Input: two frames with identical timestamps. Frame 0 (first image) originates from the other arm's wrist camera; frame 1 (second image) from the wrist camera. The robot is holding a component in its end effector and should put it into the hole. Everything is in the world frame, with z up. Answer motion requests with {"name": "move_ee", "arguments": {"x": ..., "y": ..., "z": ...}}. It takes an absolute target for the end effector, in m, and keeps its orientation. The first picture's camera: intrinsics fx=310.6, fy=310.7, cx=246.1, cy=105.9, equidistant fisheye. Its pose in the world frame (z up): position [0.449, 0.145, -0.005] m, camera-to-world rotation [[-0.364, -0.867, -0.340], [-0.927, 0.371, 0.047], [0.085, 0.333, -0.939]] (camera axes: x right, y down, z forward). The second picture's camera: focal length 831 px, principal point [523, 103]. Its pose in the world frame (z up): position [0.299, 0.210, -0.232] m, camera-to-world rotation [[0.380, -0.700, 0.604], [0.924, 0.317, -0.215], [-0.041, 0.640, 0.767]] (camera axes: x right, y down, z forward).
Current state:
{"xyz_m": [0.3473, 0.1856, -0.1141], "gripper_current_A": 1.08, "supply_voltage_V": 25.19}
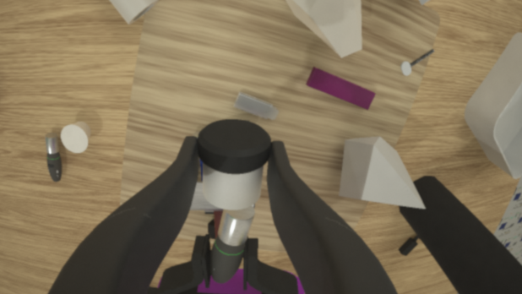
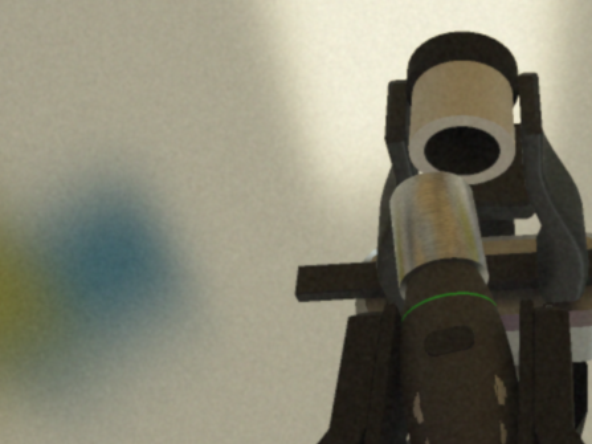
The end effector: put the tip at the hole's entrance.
{"name": "move_ee", "arguments": {"x": 0.3676, "y": 0.1817, "z": -0.0997}}
